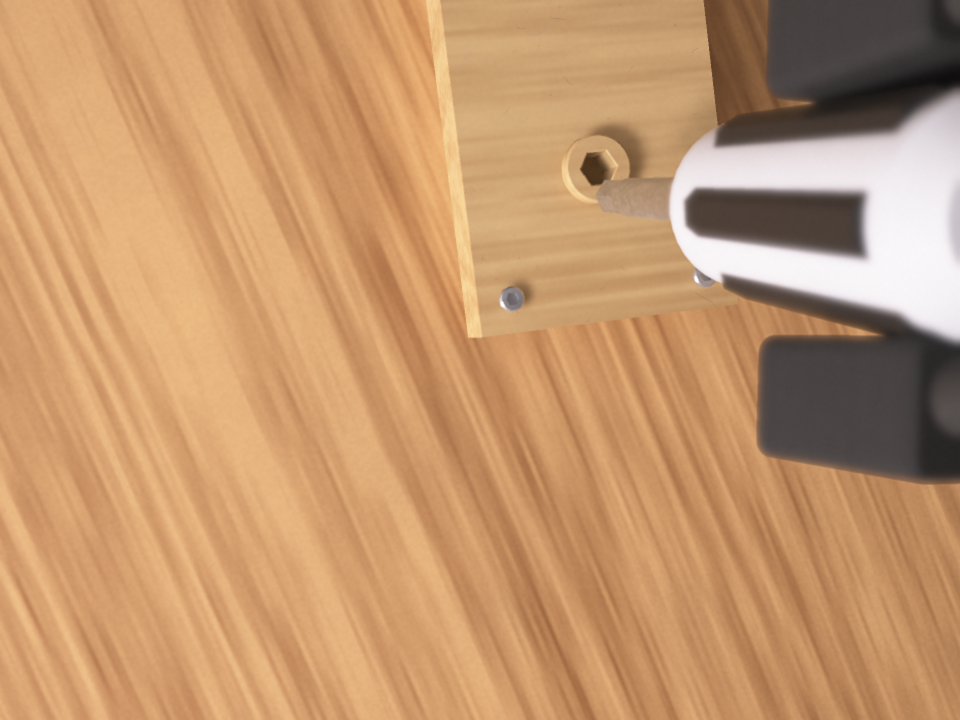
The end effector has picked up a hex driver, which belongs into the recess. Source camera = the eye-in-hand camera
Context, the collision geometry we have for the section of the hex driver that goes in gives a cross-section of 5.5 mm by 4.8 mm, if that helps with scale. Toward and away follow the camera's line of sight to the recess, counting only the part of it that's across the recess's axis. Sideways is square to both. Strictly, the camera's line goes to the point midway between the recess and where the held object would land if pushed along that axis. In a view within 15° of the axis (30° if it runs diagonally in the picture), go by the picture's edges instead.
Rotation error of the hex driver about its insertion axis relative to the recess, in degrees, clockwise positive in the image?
+9
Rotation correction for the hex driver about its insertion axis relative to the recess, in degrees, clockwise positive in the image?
-9
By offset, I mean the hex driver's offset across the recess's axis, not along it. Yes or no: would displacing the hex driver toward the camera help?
No
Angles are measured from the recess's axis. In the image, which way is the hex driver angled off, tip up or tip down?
Tip up
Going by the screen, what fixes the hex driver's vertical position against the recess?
Bring it higher
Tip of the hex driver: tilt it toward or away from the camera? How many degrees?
Toward, 5°
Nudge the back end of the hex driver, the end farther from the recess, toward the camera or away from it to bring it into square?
Away from it
